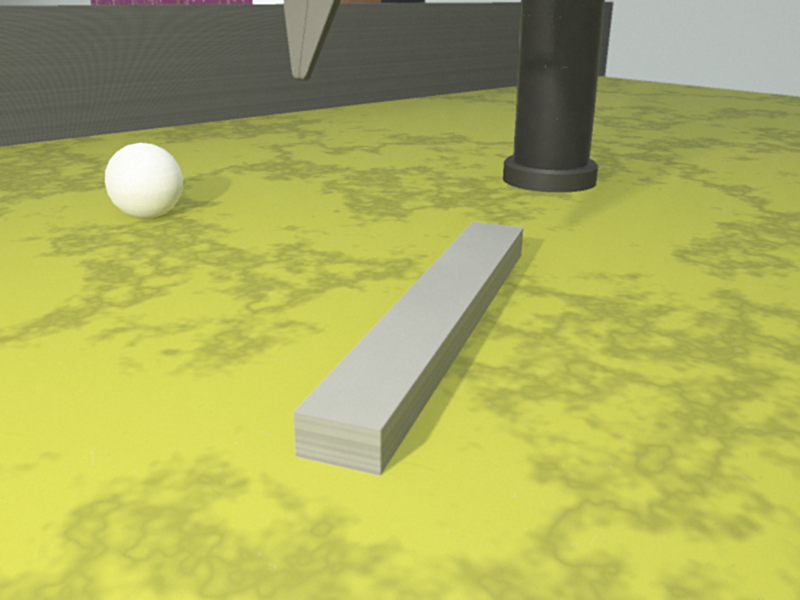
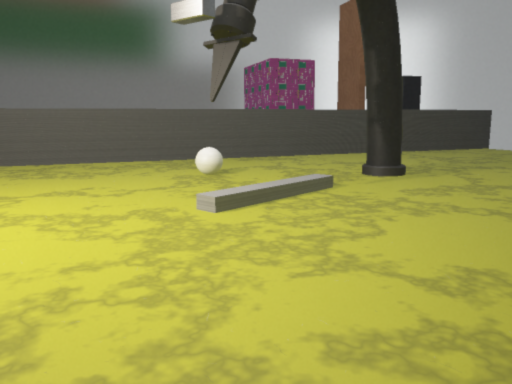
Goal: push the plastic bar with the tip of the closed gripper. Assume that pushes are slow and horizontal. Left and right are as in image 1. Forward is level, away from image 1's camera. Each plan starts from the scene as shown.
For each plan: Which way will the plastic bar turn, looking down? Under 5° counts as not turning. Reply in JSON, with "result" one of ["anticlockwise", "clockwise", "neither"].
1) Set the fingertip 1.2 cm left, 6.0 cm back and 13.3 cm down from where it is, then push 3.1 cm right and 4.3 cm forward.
{"result": "neither"}
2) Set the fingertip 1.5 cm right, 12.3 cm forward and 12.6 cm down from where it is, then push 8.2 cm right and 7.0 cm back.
{"result": "clockwise"}
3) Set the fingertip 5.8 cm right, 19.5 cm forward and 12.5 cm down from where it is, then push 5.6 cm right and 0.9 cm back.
{"result": "clockwise"}
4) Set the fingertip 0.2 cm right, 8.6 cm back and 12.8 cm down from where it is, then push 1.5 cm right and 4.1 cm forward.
{"result": "neither"}
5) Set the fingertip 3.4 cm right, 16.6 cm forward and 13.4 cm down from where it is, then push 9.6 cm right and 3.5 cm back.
{"result": "clockwise"}
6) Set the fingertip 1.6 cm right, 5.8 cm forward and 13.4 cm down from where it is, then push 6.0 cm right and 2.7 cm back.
{"result": "anticlockwise"}
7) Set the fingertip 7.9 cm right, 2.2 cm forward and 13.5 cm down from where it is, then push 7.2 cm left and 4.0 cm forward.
{"result": "clockwise"}
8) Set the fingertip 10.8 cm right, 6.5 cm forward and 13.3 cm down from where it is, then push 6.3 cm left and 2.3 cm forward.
{"result": "anticlockwise"}
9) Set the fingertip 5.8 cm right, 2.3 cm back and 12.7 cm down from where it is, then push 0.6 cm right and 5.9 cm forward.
{"result": "neither"}
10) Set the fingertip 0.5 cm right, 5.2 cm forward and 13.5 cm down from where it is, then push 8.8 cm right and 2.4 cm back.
{"result": "anticlockwise"}
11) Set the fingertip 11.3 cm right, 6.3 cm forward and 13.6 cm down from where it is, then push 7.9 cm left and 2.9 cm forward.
{"result": "anticlockwise"}
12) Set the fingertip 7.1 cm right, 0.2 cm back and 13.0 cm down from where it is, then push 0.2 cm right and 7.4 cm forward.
{"result": "neither"}
